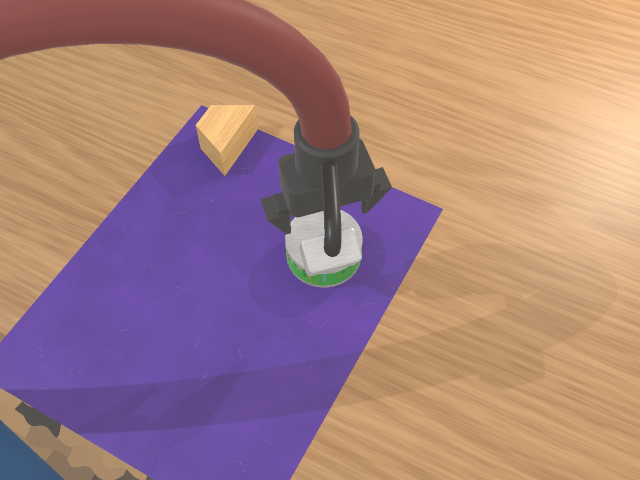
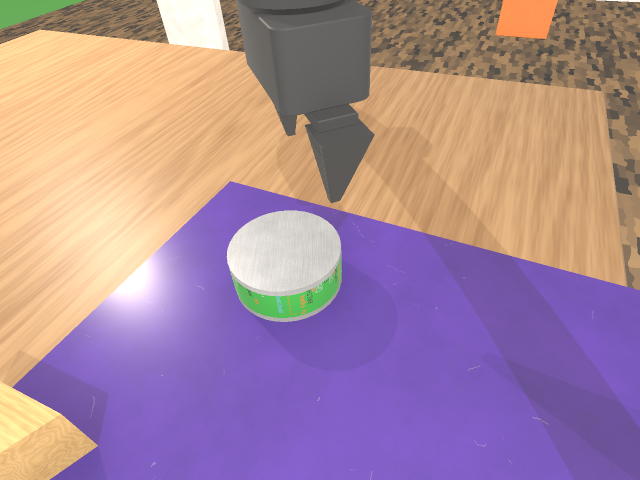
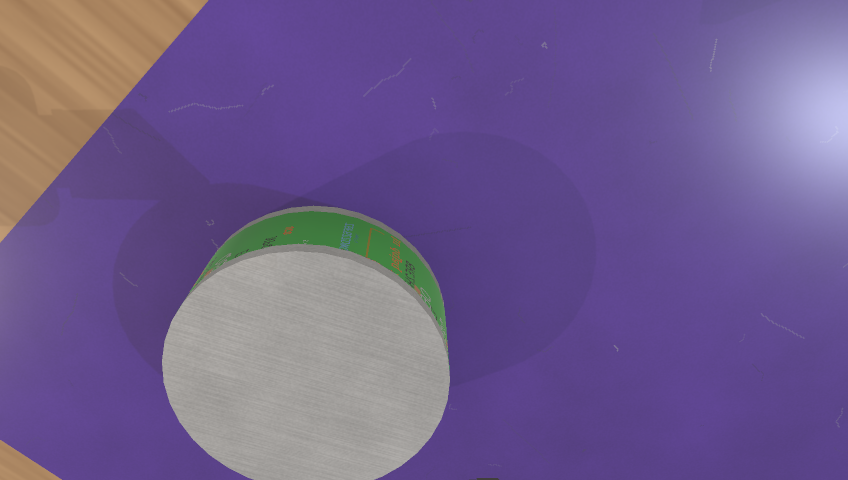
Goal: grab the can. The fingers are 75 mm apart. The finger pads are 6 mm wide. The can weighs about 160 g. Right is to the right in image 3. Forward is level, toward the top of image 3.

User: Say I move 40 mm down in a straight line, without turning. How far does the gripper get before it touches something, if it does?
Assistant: All the way
